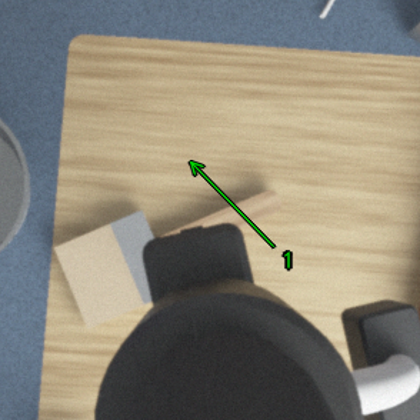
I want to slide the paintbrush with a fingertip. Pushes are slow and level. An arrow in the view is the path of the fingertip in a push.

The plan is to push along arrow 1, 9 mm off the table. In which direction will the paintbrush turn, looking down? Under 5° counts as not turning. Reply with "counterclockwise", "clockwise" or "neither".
counterclockwise
